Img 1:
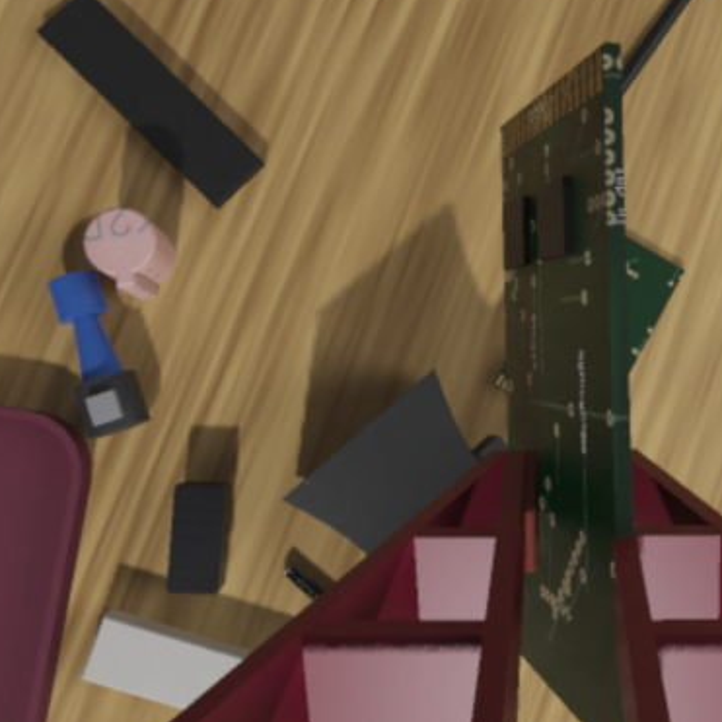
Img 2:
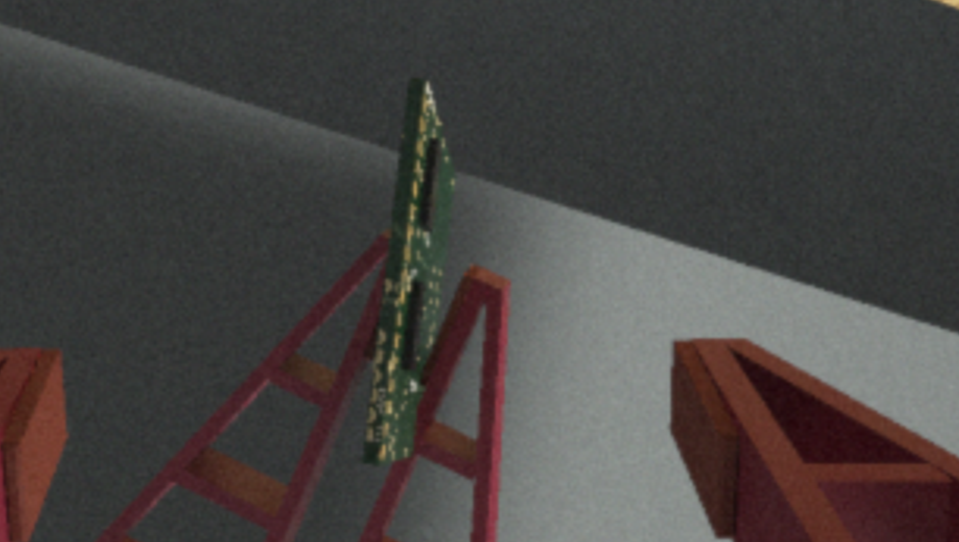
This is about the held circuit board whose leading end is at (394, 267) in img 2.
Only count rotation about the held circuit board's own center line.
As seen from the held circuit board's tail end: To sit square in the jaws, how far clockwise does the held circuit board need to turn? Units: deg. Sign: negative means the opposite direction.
-18
